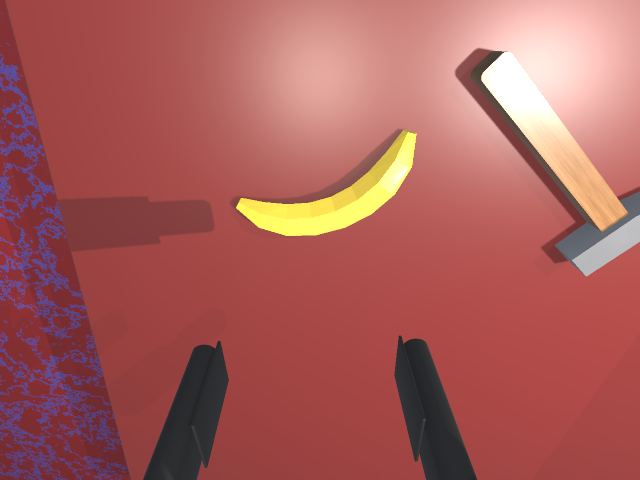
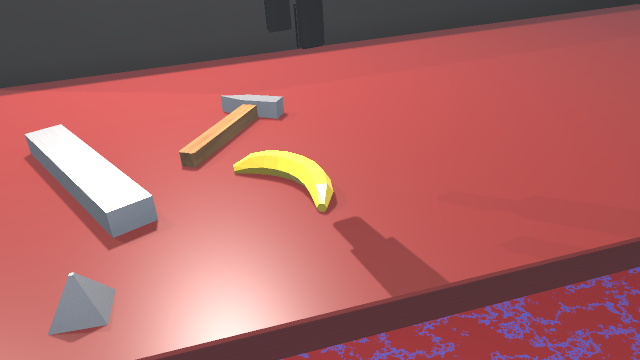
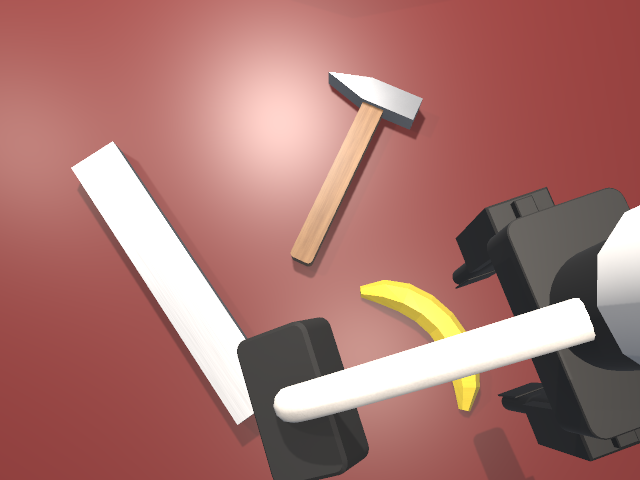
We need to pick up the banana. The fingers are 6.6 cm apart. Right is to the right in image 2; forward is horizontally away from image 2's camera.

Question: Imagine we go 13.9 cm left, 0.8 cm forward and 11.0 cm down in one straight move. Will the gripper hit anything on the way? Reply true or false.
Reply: false
